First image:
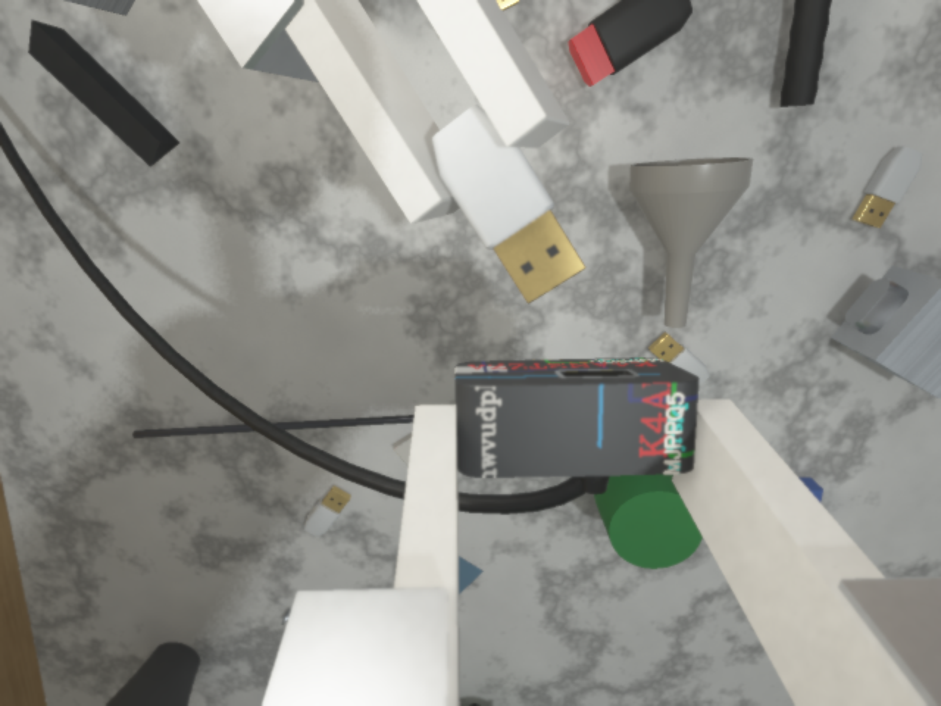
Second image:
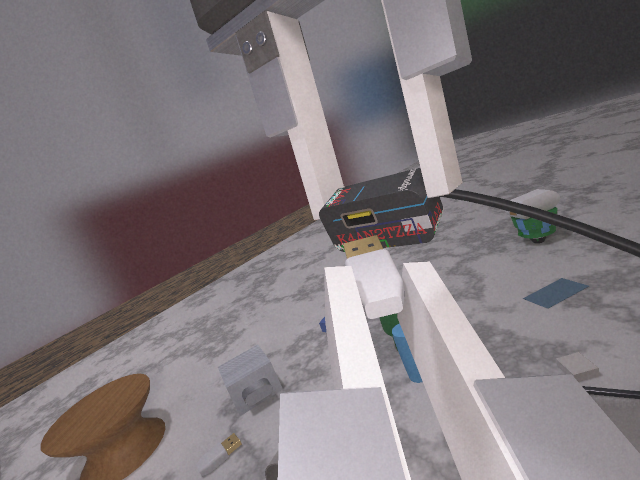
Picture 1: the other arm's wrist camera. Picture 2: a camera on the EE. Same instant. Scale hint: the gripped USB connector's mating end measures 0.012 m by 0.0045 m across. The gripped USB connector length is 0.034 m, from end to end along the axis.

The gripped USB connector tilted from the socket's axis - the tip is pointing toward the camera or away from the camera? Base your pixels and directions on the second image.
Away
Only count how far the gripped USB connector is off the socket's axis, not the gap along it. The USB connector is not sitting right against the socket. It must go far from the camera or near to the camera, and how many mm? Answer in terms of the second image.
Far from the camera, by 4.5 mm.
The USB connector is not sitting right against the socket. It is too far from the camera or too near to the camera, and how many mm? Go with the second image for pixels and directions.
Too near to the camera, by 4.5 mm.
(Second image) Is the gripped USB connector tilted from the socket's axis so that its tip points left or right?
Left
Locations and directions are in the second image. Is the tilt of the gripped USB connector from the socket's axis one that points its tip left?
Yes
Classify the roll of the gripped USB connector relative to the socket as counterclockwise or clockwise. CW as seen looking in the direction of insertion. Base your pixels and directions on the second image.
Clockwise
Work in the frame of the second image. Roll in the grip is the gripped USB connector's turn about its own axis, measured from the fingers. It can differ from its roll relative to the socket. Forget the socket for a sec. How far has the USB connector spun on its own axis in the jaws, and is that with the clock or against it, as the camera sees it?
13 degrees against the clock
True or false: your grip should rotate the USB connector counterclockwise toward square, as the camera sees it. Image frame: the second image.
False
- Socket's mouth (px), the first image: (596, 373)
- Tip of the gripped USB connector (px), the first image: (556, 285)
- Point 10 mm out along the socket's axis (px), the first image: (597, 319)
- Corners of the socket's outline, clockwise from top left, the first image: (558, 371), (626, 369), (635, 376), (564, 377)
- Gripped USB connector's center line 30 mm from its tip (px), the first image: (467, 142)
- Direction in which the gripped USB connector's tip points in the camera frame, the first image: [0.54, 0.83, 0.09]
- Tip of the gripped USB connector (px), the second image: (361, 244)
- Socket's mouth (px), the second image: (358, 218)
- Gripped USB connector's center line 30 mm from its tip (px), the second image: (380, 299)
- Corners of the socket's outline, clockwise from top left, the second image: (342, 215), (370, 210), (375, 221), (347, 226)
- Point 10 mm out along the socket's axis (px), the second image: (348, 233)
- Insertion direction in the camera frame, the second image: [0.45, -0.58, 0.68]
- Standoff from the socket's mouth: 16.3 mm
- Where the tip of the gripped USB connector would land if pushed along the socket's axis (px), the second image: (376, 218)
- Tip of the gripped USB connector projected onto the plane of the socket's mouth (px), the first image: (555, 372)
